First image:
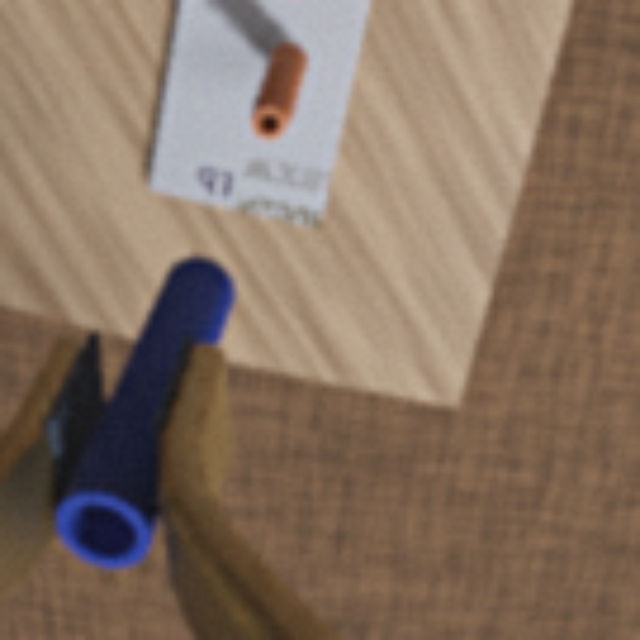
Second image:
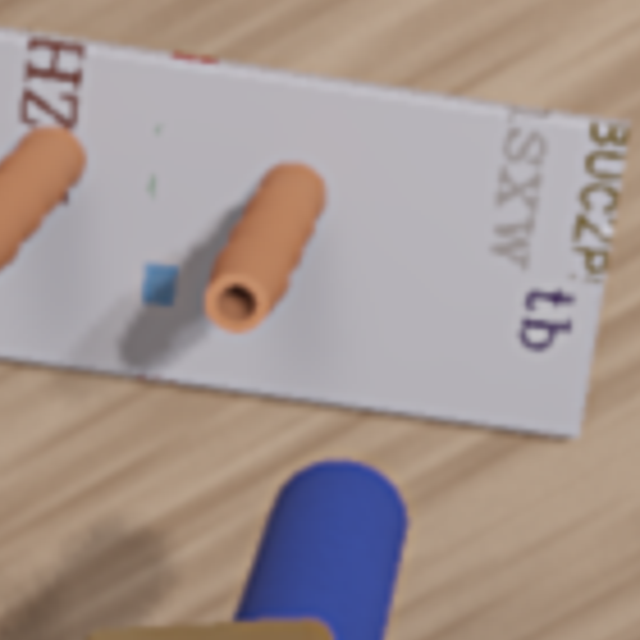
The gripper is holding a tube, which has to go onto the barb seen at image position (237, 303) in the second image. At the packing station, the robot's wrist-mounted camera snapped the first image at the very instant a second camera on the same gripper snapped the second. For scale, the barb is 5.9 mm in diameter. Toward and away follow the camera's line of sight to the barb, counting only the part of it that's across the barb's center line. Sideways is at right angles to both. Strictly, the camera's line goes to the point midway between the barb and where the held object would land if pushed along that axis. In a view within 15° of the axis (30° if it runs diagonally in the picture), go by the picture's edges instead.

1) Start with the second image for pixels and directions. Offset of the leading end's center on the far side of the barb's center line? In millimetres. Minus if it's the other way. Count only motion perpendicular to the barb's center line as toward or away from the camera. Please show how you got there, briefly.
The second image: leading end at [339, 519], barb at [237, 303]
The first image: leading end at [200, 287], barb at [268, 124]
Let g be the gap along the axis, d the offset away from the second image's camera, and s the offset to the right in the second image
s ≈ 11.8 mm
In the second image it looks 9.4 mm out along the axis: 0.38 g + 0.92 d - 0.08 s = 9.4
In the first image it looks 20.9 mm out along the axis: 0.39 g - 0.12 d + 0.91 s = 20.9
Solving: g = 26.2 mm, d = 0.4 mm
Answer: 0.4
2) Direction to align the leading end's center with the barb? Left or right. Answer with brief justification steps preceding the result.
Leading end at [339, 519], barb at [237, 303]
Gap along the axis ≈ 26.1 mm
Pushed straight on, it lands at [387, 364]
Its miss has a component of 162.4 px right
Scale that way ≈ 13.71 px/mm
Offset = 162.4 / 13.71 = 11.8 mm
Answer: left
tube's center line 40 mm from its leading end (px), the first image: [117, 495]
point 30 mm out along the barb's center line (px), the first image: [236, 223]
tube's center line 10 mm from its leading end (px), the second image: [317, 600]
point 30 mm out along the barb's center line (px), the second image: [148, 476]
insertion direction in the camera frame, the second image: [-0.05, -0.22, 0.97]
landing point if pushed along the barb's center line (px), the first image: [232, 195]
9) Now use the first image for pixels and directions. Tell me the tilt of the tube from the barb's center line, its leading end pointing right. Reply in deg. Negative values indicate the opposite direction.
2
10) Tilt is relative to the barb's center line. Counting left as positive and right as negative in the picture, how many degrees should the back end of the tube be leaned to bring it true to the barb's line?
-2°
